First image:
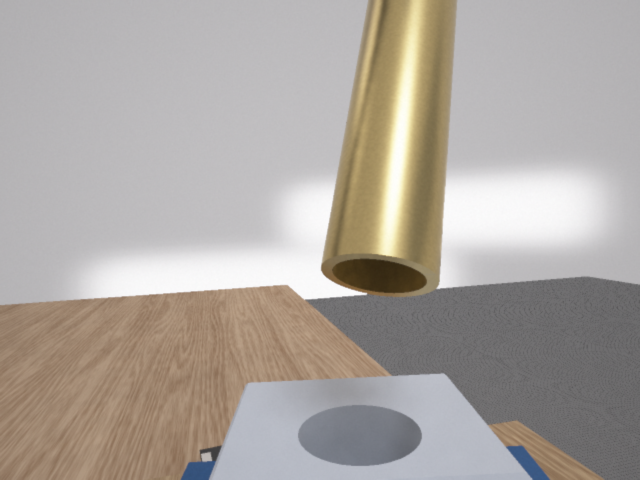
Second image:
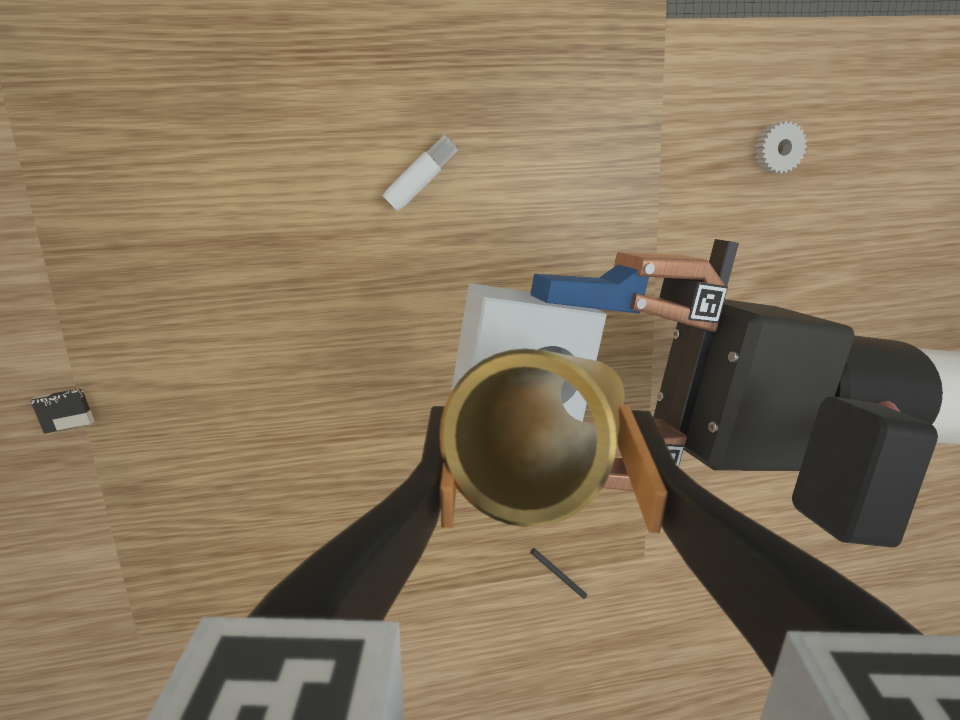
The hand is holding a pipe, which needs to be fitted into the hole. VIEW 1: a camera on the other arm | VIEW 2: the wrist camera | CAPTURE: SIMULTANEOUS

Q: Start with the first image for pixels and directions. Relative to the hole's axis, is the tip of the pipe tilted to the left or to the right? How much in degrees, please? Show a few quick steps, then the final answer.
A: Tip at [378, 277]
50 mm back along its center line: [401, 92]
If it were straight, that would be at [370, 30]
The difference has a component of 35.1 px to the right
At about 4.46 px/mm, that's 35.1 / 4.46 = 7.9 mm
Its rear end leans asin(7.9 / 50) = 9° that way, so its tip points to the left
Answer: Left, 9°

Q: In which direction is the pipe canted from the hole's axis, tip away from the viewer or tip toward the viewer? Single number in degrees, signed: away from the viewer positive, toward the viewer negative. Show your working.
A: If it were straight, the pipe would be seen about 82° from end-on
It's seen about 110° from end-on
Its rear end leans 110 - 82 = 28° away from the viewer, so its tip points toward the viewer
Answer: -28

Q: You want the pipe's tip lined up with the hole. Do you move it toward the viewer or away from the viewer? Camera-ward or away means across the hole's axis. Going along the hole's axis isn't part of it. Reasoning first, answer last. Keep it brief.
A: The first image: tip at [378, 277], hole at [359, 431]
The second image: tip at [588, 394], hole at [549, 377]
Let g be the gap along the axis, d the offset away from the first image's camera, and s the offset to the right in the first image
s ≈ 5.3 mm
In the first image it looks 29.4 mm out along the axis: 0.89 g + 0.45 d - 0.01 s = 29.4
In the second image it looks 13.8 mm out along the axis: 0.42 g - 0.78 d - 0.47 s = 13.8
Solving: g = 34.3 mm, d = -2.4 mm
Answer: Away
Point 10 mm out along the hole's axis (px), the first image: [357, 386]
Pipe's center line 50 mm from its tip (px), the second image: [576, 402]
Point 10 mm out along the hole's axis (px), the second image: [556, 385]
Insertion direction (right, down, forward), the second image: [-0.18, -0.28, 0.94]
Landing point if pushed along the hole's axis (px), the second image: [559, 366]
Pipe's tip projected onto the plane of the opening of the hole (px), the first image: [384, 437]
